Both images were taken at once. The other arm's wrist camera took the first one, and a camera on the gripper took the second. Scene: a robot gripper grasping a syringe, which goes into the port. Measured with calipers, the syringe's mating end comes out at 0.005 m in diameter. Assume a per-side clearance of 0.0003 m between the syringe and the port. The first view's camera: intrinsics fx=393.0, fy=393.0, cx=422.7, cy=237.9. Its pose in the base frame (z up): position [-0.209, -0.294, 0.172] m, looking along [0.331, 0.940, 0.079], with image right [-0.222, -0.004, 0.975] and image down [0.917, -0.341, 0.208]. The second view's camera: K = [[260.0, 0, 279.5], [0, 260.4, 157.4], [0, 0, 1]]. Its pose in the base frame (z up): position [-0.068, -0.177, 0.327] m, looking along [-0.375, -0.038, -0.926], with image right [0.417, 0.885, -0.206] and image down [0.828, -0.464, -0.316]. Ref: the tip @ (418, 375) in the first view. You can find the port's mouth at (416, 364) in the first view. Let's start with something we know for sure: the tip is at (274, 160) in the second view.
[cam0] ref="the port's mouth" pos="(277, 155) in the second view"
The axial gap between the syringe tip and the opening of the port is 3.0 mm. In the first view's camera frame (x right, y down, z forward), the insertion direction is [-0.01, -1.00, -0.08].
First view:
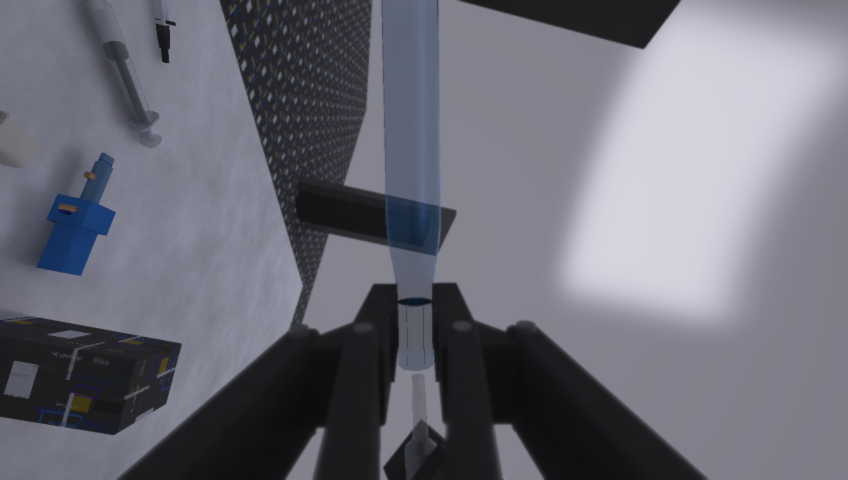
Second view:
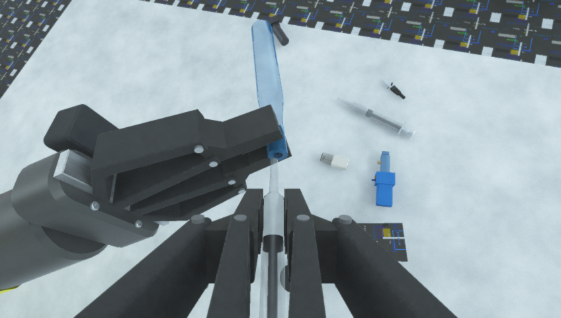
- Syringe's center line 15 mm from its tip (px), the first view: (420, 421)
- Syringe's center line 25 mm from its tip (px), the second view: (273, 200)
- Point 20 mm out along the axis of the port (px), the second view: (281, 186)
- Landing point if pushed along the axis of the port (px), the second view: (273, 155)
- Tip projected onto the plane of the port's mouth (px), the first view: (418, 366)
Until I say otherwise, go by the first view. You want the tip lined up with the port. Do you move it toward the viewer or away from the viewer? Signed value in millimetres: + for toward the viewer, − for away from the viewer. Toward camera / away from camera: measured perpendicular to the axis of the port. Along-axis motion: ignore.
-2.3
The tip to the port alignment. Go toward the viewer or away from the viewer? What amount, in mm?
2.3 mm away
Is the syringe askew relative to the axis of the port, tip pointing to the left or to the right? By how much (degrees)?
1.4 degrees left
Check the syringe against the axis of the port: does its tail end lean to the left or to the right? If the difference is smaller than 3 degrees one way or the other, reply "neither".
neither
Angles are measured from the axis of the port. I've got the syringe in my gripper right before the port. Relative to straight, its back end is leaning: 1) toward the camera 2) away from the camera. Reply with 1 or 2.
1
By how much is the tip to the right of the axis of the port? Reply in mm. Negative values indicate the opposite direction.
0.7
